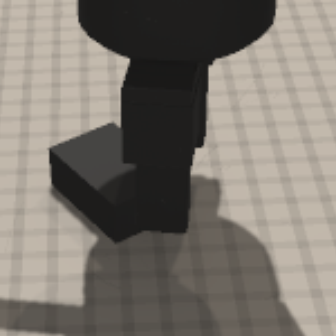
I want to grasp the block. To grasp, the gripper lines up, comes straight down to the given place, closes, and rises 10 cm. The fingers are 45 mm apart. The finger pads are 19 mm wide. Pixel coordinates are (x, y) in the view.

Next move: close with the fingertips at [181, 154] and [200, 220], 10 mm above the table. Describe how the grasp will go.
A finger catches its edge, and pushes it aside.
